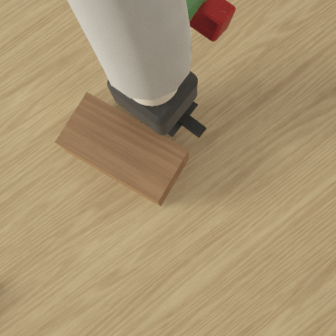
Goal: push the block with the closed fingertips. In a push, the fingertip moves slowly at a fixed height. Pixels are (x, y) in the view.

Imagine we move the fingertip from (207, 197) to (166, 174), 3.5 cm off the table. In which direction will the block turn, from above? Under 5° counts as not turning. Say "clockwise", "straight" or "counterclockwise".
straight
